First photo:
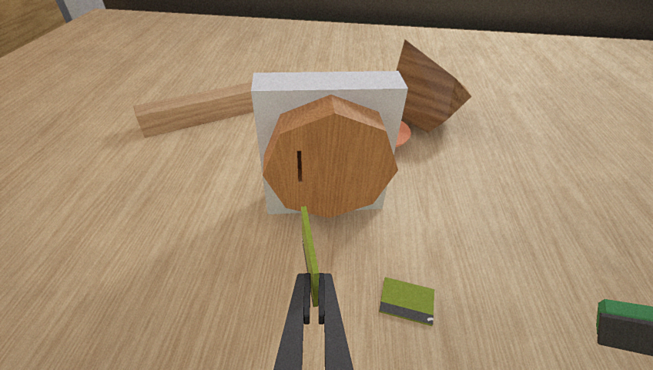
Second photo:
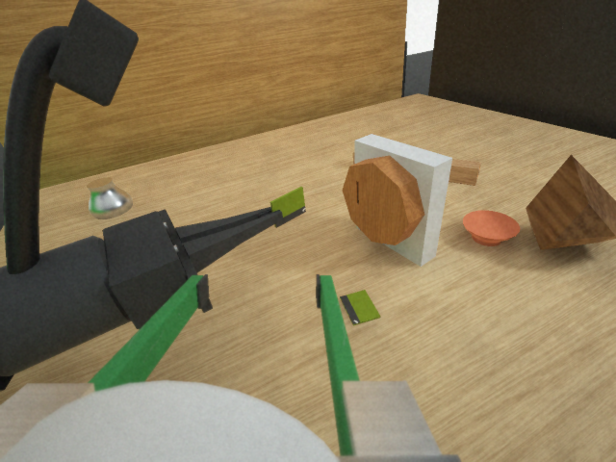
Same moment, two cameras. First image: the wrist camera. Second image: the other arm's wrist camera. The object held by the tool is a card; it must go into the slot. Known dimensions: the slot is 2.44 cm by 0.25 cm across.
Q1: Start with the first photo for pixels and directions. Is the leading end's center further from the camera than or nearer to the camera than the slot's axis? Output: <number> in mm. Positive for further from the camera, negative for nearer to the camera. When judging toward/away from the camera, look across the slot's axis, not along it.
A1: -18.8

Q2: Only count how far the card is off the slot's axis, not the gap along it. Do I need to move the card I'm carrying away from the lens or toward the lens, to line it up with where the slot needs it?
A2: I need to move it away from the lens.

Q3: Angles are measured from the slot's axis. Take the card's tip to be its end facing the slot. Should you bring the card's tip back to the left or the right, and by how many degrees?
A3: The right, 5°

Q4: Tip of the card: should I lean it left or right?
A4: Right.

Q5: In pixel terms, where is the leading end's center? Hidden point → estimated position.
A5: x=304, y=224

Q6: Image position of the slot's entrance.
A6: x=299, y=167

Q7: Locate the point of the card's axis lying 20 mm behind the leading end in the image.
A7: x=310, y=263

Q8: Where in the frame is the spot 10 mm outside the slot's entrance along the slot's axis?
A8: x=300, y=178

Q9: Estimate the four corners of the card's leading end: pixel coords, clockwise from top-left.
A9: x=301, y=206, x=306, y=205, x=306, y=241, x=302, y=242

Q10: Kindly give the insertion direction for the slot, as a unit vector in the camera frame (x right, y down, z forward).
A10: [-0.09, -0.69, 0.72]

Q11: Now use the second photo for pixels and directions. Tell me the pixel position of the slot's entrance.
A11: x=357, y=193

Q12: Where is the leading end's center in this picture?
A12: x=303, y=199

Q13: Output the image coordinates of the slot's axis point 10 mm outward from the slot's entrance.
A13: x=349, y=196

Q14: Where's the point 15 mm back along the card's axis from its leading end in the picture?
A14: x=289, y=206

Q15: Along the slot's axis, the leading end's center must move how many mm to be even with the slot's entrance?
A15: 60.9 mm

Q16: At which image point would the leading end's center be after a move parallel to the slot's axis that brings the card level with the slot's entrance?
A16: x=357, y=175

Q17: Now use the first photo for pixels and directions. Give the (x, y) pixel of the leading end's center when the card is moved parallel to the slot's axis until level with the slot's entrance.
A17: x=299, y=141

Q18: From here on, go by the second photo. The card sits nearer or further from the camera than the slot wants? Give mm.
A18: Nearer, 11.1 mm.

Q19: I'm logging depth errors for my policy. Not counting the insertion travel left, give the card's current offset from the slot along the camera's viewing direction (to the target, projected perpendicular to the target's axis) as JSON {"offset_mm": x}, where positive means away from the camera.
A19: {"offset_mm": -11.1}

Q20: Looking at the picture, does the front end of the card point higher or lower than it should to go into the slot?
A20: higher
